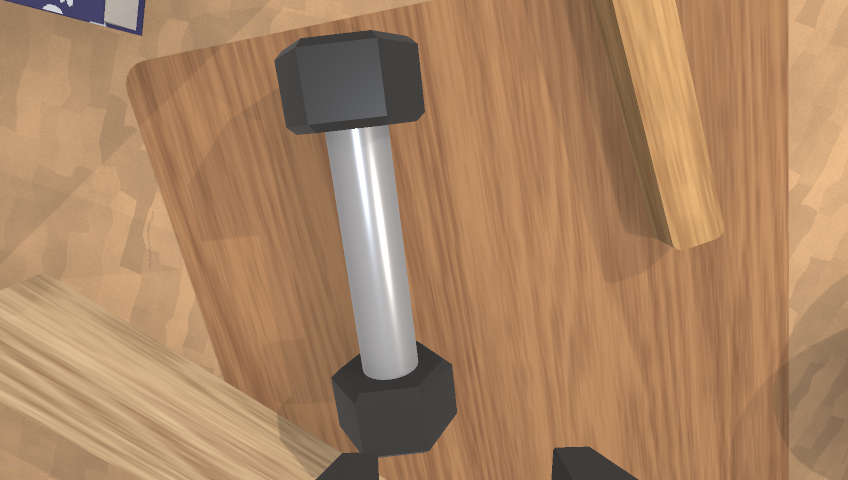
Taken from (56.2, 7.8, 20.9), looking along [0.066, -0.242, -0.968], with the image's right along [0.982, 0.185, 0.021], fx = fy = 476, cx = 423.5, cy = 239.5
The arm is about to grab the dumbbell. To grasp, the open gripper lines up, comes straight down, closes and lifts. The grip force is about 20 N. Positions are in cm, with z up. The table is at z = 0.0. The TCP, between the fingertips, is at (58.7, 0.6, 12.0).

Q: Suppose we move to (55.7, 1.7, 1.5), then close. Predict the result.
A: It's held firmly, and lifts cleanly.

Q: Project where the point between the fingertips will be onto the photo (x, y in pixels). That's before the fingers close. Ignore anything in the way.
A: (376, 262)
